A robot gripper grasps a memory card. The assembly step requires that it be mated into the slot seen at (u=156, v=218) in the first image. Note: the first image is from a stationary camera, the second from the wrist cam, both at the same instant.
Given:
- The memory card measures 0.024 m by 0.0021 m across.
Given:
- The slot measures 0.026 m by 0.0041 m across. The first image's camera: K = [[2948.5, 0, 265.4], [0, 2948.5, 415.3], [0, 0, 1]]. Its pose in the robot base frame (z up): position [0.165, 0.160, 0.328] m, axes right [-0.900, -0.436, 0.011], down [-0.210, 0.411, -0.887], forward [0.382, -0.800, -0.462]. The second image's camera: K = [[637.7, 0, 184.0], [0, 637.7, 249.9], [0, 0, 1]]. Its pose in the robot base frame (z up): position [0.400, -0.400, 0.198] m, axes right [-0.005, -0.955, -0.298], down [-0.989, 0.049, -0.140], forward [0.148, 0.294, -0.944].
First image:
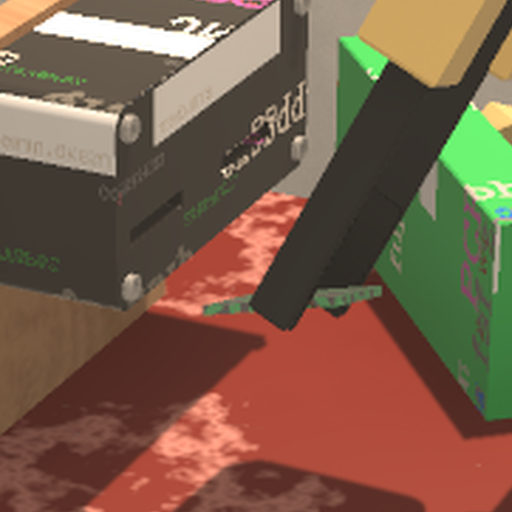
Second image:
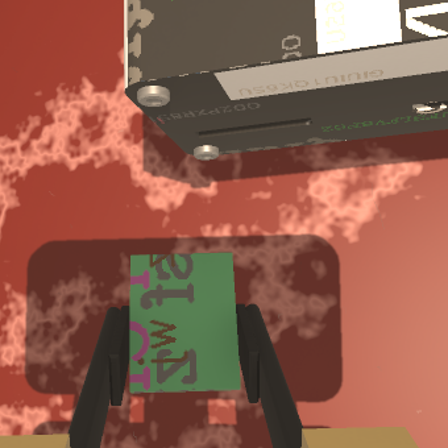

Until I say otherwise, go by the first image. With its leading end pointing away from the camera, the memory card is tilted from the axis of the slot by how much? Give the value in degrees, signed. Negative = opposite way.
2.1
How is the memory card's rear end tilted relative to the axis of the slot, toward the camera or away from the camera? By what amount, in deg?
toward, 2.1°
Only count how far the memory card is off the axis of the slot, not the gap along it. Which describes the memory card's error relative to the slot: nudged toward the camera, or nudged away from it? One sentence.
It's nudged toward the camera.
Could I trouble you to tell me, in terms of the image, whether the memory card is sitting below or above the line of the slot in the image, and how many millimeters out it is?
Below, 15.6 mm
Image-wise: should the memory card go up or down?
Up
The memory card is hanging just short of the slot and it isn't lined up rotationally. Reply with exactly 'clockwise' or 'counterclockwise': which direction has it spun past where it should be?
clockwise
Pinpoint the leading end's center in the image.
(224, 305)
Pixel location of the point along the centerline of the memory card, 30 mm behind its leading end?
(353, 296)
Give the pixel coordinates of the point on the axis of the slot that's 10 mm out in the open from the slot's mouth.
(196, 226)
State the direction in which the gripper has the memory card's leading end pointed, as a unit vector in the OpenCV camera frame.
[-0.92, 0.05, 0.40]
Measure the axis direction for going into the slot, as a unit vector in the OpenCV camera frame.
[-0.91, -0.20, 0.37]
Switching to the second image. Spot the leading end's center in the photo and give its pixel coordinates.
(181, 255)
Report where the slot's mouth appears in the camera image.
(252, 128)
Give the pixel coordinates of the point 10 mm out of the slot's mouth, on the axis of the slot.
(254, 171)
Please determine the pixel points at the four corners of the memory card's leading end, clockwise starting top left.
(130, 254), (232, 251), (231, 255), (131, 258)
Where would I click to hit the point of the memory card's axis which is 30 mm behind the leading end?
(184, 381)
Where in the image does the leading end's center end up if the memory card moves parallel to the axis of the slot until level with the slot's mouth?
(179, 148)
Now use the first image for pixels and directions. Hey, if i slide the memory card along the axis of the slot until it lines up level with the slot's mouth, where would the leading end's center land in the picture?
(116, 282)
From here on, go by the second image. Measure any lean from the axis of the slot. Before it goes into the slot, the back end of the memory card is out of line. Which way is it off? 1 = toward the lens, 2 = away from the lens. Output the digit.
1
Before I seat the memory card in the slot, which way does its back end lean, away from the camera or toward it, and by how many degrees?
Toward the camera, by 14.5 degrees.
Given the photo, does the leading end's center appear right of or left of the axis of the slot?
left
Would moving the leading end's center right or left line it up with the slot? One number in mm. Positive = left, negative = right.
-17.2
